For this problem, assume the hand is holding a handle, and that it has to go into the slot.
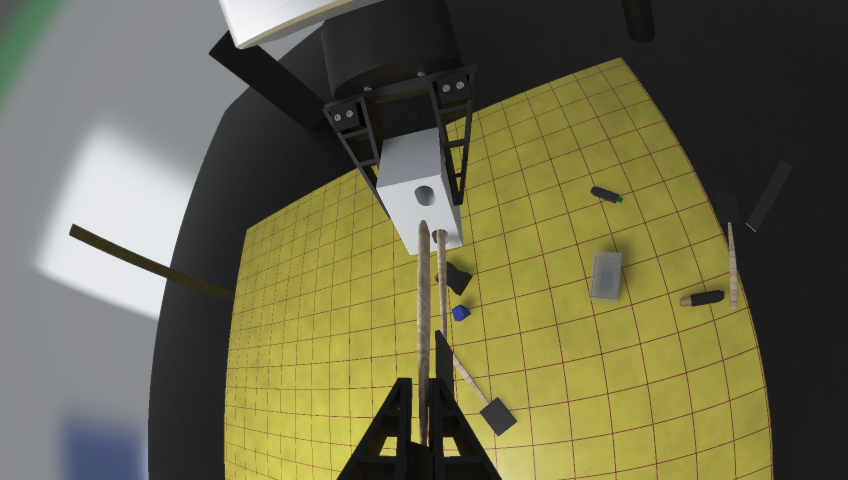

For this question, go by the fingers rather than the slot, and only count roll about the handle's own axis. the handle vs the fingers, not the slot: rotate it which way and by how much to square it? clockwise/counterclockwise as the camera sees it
clockwise, 16°
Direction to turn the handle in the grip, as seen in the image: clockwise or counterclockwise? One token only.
clockwise
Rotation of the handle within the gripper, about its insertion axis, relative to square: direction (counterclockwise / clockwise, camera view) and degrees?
counterclockwise, 16°
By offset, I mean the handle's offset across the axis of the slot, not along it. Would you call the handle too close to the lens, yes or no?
Yes
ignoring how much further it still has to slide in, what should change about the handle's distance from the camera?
make it farther
